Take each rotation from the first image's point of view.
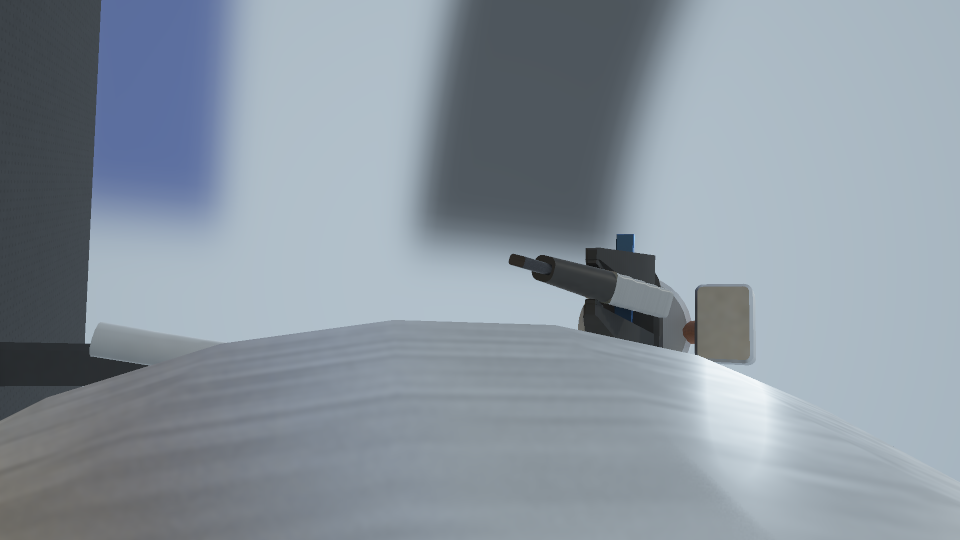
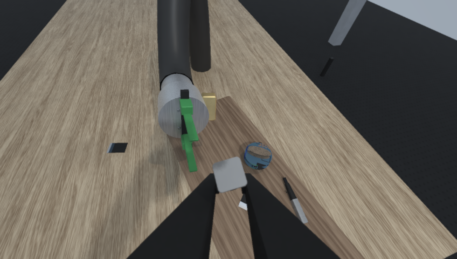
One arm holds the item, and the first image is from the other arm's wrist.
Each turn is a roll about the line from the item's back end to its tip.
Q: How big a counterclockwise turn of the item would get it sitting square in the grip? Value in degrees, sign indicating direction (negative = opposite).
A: +15.9
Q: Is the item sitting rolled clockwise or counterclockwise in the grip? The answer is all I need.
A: clockwise
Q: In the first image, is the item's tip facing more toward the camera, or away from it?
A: toward
